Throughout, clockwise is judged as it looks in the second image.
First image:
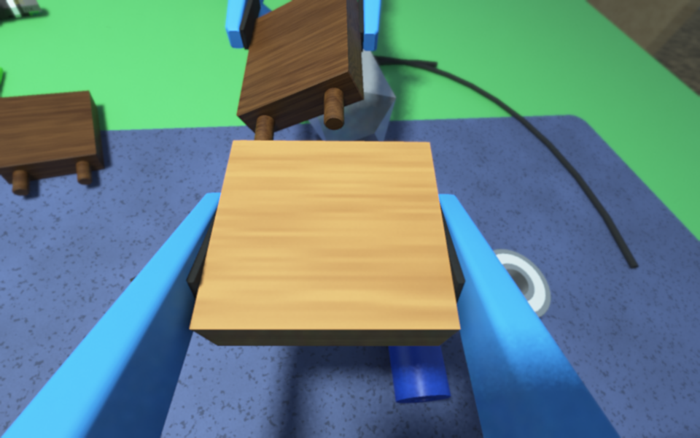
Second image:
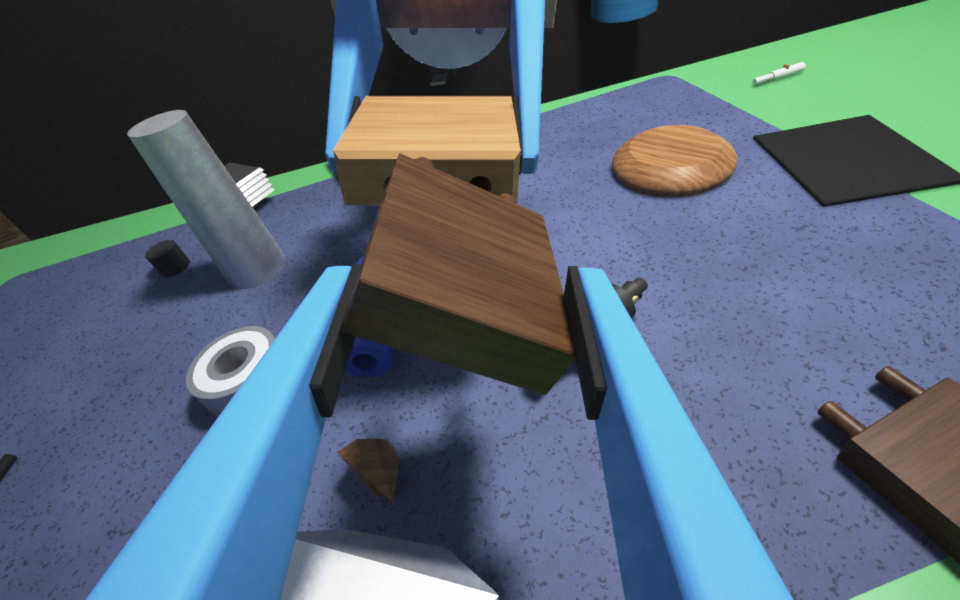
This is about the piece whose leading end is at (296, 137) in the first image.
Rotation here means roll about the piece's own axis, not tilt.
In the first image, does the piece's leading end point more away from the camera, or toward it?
toward
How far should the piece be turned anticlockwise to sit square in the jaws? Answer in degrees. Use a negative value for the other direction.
+25
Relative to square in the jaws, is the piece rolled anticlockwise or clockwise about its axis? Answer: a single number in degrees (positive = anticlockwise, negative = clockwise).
-25
